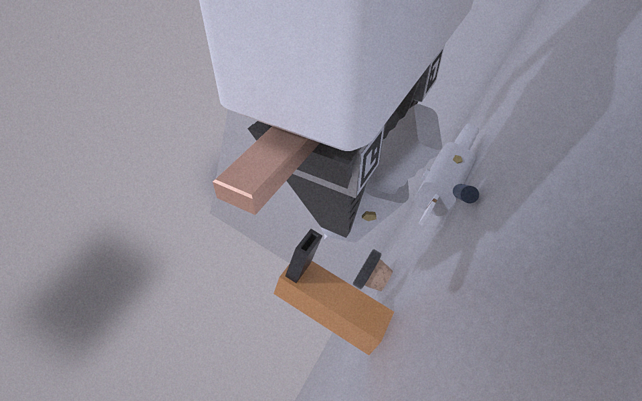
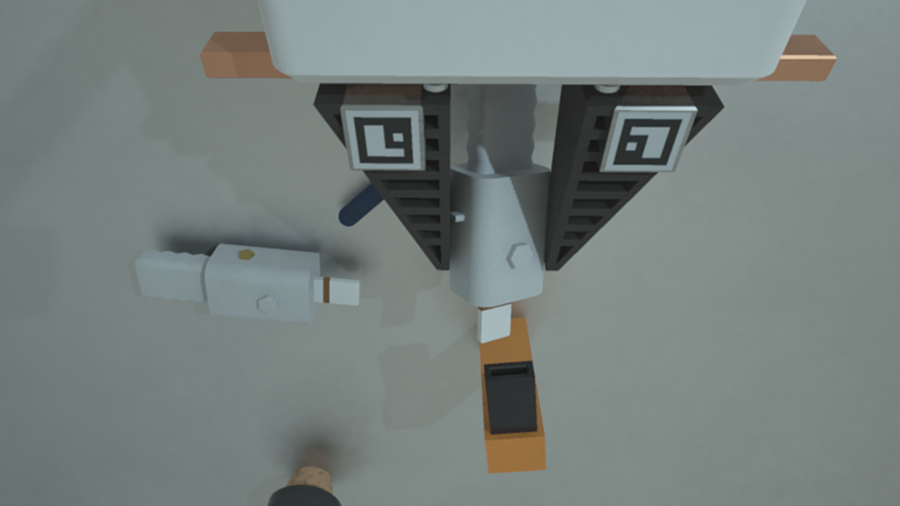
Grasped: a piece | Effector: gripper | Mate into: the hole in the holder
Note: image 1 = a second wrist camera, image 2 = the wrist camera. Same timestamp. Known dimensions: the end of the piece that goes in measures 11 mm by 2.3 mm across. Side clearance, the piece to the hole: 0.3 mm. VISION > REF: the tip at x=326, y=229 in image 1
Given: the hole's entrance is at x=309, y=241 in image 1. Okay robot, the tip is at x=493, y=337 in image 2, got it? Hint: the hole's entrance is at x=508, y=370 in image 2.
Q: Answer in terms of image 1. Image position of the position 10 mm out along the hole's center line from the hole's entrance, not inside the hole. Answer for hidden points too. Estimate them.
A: x=314, y=229

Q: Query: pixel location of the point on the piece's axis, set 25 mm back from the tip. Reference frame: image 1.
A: x=349, y=206

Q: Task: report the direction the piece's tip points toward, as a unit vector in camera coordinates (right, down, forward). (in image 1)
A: [-0.39, 0.46, 0.80]

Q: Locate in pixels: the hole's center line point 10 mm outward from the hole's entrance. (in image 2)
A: x=507, y=347

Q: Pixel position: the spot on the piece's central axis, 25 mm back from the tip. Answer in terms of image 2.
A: x=496, y=265

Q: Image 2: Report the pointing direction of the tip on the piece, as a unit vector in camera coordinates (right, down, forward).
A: [-0.01, 0.94, 0.35]

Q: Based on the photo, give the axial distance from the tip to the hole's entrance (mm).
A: 9.9

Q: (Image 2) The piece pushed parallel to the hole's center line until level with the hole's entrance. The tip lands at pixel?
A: x=495, y=360

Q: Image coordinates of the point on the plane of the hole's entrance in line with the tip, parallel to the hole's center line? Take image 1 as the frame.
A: x=321, y=241

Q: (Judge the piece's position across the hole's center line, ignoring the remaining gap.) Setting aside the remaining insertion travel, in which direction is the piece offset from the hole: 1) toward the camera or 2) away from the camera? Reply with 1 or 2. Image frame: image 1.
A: 2

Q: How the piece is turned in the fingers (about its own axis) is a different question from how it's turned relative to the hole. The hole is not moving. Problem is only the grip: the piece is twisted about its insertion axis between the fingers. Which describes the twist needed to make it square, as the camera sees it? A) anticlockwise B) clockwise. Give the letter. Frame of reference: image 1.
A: B

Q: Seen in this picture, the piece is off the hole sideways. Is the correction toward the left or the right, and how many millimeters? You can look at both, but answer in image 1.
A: Toward the left, 5.5 mm

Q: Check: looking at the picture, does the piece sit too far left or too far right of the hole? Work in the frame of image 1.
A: Too far right

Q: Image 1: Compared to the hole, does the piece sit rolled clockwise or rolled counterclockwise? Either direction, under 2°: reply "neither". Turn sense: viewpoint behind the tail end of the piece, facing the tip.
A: Counterclockwise

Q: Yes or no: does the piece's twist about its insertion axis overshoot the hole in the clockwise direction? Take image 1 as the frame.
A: No

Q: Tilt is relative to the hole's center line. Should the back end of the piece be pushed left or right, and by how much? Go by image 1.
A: Left, 11°

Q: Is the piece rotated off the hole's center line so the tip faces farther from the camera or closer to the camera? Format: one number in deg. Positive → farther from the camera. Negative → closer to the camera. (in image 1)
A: 9

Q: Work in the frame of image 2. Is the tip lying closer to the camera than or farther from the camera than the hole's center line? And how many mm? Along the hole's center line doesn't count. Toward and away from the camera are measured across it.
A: 4.8 mm farther

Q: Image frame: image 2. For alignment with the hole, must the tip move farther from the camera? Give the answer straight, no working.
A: No
